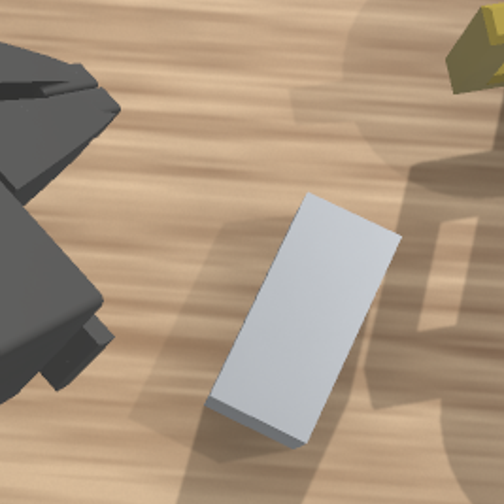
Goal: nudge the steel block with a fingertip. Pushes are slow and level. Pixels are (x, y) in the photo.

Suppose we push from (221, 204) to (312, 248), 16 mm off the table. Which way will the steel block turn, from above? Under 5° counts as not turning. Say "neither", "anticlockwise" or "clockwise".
clockwise
